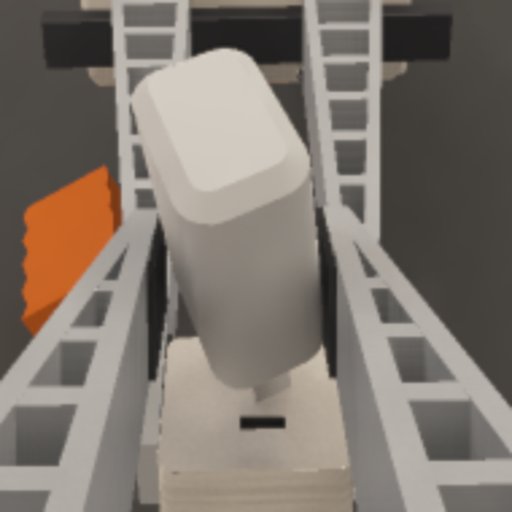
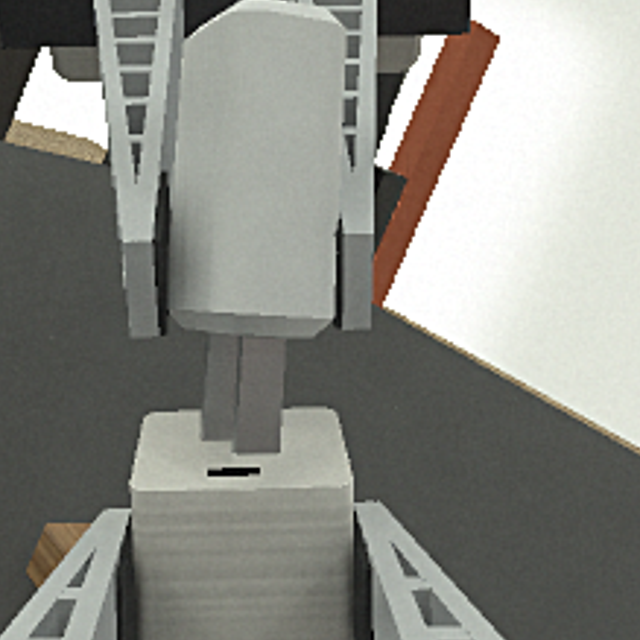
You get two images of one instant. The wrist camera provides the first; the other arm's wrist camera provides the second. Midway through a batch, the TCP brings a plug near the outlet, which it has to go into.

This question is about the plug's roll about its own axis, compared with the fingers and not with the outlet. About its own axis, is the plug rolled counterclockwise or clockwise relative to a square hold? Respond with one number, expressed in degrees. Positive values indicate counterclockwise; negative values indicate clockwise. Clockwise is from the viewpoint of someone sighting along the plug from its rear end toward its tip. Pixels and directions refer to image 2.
+22

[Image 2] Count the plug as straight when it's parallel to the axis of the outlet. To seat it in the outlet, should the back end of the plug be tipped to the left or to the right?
left

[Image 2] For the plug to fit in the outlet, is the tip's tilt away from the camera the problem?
No

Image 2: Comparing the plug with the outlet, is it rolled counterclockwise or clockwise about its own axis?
Counterclockwise

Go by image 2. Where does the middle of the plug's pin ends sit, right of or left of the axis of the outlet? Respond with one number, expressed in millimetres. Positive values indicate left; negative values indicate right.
-1

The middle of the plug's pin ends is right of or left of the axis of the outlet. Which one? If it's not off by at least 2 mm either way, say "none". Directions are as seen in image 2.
none

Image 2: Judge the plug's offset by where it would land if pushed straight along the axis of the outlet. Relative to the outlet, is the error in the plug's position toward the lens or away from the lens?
Toward the lens
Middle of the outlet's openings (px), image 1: [261, 389]
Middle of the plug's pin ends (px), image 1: [256, 356]
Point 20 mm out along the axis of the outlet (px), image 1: [259, 289]
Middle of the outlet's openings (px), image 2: [233, 451]
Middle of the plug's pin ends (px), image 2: [237, 448]
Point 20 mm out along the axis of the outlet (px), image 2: [230, 316]
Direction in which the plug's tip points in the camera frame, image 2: [-0.06, 0.99, -0.16]
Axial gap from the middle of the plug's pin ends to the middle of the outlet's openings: 2 mm
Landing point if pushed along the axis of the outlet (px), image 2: [238, 464]
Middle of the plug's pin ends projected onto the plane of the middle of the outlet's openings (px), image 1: [256, 368]
